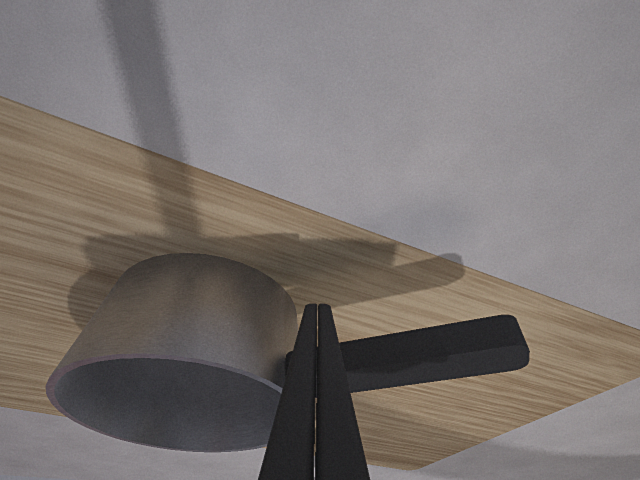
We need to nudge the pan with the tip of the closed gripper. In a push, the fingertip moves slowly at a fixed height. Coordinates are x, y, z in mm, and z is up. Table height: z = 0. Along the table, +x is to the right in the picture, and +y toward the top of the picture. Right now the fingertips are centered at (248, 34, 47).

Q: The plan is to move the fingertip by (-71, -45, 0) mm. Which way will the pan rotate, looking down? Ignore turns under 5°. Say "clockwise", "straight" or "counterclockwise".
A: counterclockwise

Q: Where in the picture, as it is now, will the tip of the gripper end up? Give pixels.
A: (165, 362)

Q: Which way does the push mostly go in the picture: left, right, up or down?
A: left

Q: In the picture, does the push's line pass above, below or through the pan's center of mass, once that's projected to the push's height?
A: Above it

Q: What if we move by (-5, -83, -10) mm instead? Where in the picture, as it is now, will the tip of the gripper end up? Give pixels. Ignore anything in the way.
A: (308, 379)

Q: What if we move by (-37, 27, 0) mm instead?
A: (204, 258)

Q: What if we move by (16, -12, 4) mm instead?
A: (357, 335)

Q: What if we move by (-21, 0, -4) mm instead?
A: (262, 296)

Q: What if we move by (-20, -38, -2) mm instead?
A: (273, 351)

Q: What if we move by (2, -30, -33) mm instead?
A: (324, 287)

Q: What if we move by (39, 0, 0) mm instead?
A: (420, 308)
